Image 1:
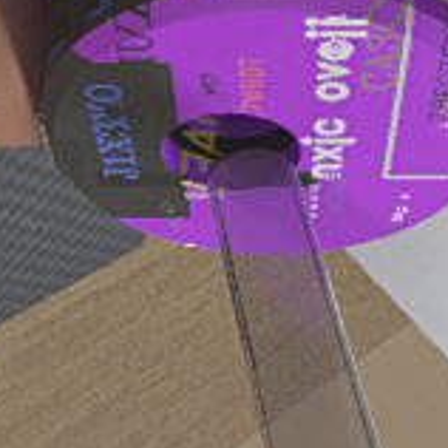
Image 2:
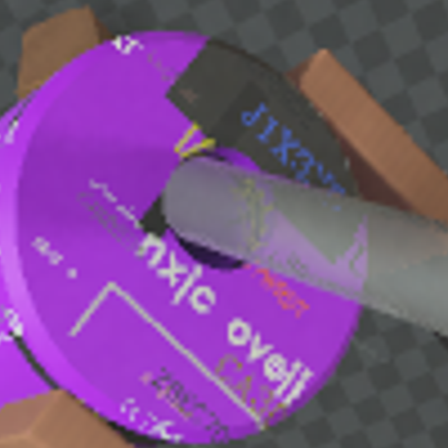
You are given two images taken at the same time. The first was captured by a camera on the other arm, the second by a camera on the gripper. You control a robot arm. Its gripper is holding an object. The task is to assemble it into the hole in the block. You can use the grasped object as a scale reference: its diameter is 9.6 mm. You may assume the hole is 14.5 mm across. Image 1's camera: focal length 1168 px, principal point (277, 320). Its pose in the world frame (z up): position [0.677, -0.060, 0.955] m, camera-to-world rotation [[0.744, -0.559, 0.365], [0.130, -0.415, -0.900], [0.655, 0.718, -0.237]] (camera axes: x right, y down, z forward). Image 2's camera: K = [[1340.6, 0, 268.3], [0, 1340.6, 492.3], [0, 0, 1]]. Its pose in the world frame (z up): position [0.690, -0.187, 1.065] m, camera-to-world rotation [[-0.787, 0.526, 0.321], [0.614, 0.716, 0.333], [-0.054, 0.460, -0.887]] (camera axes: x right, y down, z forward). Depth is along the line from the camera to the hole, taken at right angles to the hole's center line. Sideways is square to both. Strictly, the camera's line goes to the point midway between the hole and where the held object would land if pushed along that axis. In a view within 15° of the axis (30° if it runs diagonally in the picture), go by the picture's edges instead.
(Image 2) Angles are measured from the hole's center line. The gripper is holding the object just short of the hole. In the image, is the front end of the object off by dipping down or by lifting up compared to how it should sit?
up

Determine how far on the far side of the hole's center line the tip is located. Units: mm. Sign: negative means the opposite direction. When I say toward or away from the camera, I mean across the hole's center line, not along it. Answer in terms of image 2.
-3.3

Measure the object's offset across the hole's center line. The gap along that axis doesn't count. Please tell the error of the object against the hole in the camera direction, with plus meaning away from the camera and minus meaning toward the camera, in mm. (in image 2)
-3.3 mm
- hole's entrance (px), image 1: (231, 153)
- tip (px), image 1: (252, 184)
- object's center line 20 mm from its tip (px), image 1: (288, 321)
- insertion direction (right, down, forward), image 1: [0.00, -0.91, 0.42]
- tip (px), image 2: (199, 199)
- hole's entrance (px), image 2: (221, 208)
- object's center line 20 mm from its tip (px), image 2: (300, 231)
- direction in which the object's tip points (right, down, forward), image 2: [-0.56, -0.33, 0.76]
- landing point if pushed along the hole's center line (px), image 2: (192, 202)
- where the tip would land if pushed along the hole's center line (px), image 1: (252, 169)

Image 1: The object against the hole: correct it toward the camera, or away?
toward the camera

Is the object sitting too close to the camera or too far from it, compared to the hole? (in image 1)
Too far
